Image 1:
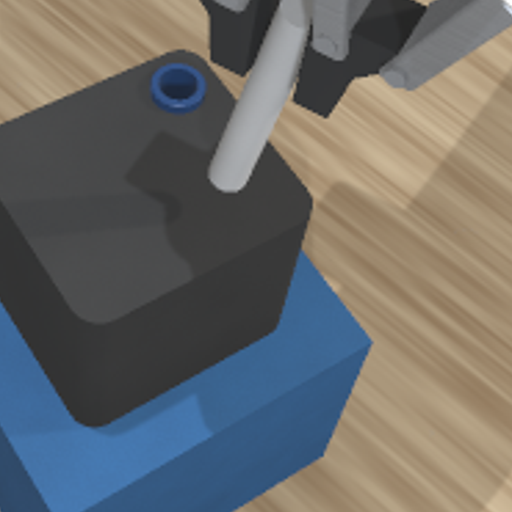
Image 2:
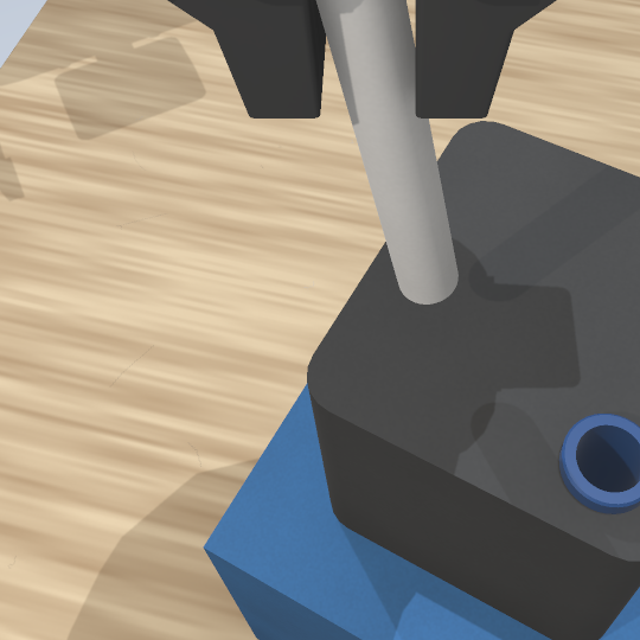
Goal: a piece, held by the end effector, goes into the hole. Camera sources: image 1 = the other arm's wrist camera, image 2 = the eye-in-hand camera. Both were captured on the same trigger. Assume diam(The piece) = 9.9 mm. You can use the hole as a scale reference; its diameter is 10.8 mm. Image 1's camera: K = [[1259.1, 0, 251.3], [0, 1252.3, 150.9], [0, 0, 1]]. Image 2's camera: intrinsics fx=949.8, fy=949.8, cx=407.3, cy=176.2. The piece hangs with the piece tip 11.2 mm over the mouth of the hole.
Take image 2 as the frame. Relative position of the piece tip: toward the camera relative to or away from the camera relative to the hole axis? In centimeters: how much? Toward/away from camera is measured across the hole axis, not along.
away, 1.79 cm

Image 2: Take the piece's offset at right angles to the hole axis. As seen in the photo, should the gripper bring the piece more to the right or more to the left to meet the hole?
It should bring it more to the right.

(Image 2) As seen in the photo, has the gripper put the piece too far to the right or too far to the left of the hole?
It has put it too far to the left.

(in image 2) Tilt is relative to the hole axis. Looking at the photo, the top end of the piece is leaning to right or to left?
left
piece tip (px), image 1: [228, 174]
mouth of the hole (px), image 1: [178, 84]
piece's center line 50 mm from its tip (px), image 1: [280, 59]
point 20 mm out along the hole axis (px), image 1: [184, 35]
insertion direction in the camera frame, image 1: [-0.12, 0.58, 0.81]
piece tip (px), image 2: [428, 277]
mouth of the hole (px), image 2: [610, 458]
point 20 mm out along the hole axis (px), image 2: [635, 405]
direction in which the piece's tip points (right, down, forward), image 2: [0.14, 0.60, 0.79]
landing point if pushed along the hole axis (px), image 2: [427, 311]
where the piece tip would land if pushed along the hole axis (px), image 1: [223, 199]

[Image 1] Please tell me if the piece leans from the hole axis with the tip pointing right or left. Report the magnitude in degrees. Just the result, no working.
left, 7°

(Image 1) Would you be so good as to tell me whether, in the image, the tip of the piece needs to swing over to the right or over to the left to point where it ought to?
It needs to swing 7° over to the right.
